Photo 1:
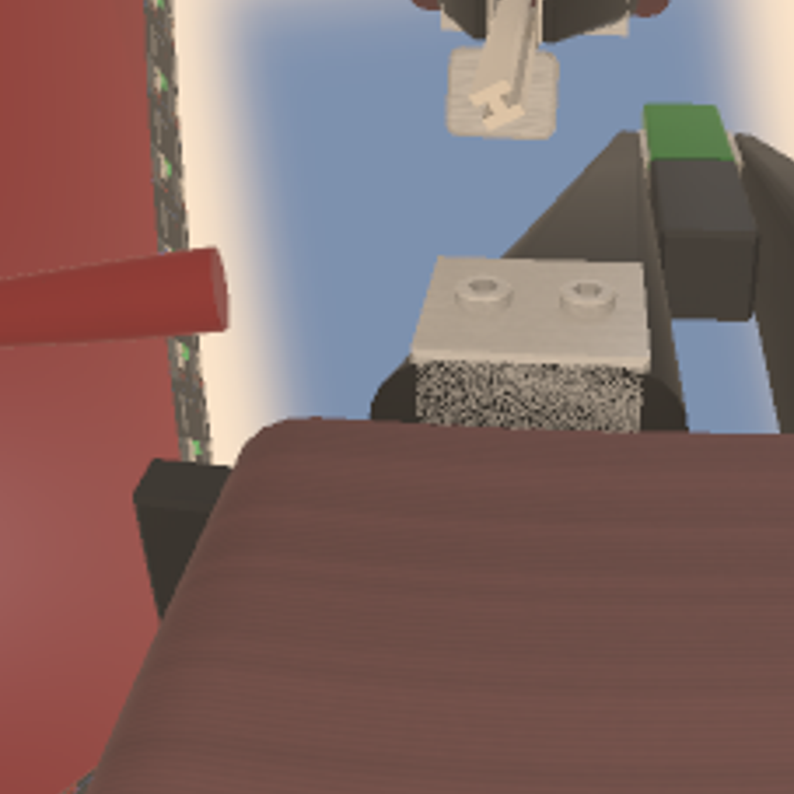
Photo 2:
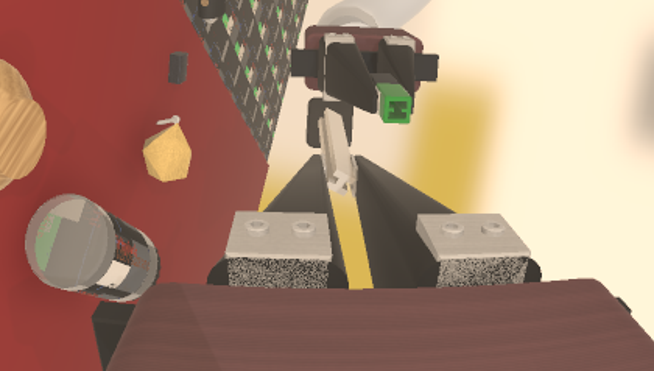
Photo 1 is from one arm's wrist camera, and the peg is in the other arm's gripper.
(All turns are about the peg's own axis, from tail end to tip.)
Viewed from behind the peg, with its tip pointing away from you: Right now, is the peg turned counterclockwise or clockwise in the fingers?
Clockwise
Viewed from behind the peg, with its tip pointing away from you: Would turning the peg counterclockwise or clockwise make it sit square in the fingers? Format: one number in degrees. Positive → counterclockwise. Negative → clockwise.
28
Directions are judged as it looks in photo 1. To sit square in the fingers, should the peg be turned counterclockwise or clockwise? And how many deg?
Clockwise, 28°
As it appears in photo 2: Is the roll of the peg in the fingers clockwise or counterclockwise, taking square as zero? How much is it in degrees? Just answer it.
Clockwise, 28°
